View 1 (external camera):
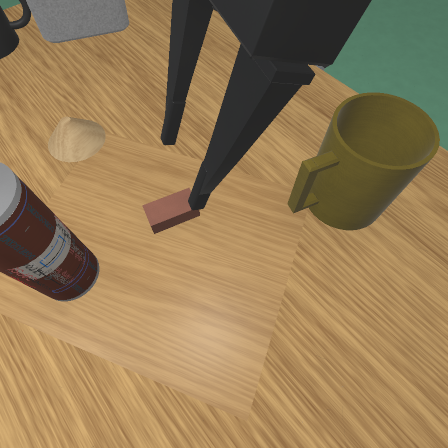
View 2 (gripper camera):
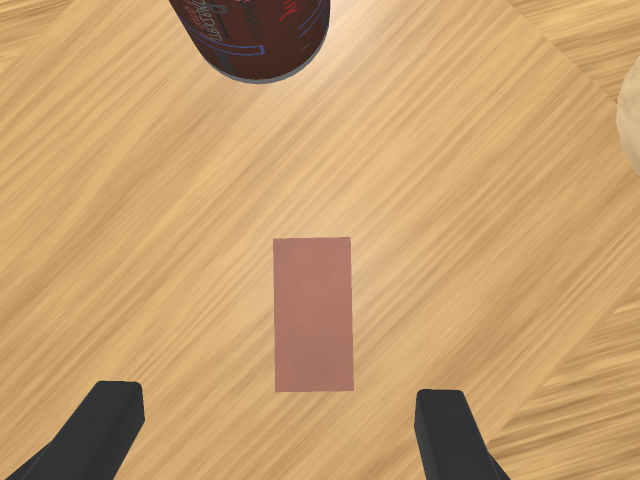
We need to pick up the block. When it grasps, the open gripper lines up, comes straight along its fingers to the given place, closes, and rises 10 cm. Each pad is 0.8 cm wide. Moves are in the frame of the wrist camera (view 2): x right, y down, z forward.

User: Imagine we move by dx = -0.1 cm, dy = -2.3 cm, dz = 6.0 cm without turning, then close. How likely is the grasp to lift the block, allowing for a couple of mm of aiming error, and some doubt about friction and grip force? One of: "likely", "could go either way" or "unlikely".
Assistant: could go either way

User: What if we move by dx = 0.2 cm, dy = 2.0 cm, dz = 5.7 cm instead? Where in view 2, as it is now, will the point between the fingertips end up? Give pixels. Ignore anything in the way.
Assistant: (298, 413)

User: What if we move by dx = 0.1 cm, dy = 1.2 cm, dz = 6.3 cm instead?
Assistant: (295, 382)
